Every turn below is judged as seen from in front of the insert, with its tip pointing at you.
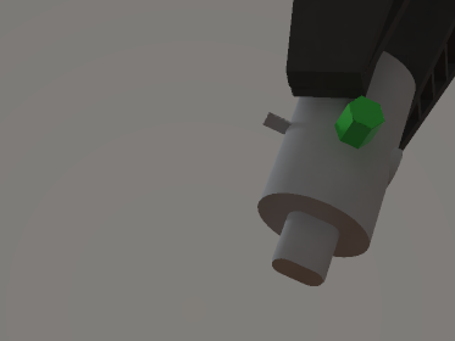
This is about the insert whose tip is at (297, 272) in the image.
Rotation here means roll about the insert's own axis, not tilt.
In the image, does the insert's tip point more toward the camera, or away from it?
Toward

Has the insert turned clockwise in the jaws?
Yes
